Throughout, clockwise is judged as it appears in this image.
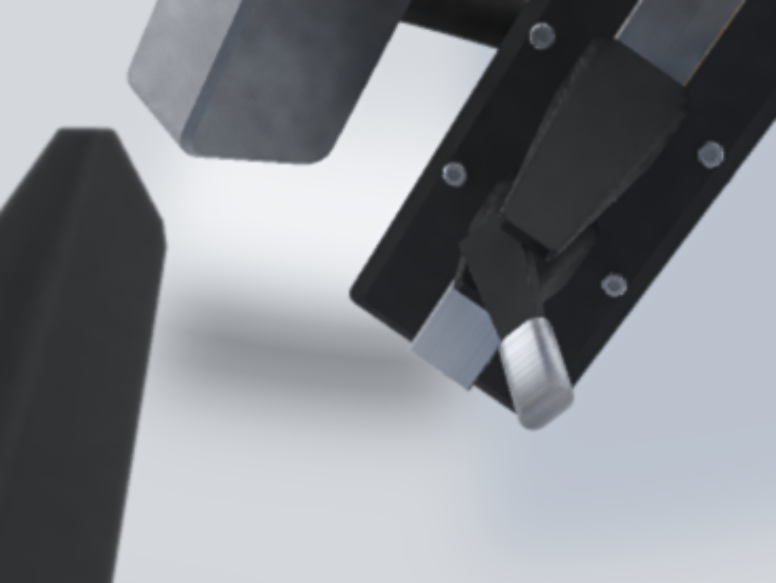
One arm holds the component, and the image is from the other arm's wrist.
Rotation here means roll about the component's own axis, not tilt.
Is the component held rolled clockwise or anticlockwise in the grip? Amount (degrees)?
clockwise, 19°
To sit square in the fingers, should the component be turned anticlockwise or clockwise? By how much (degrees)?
anticlockwise, 19°
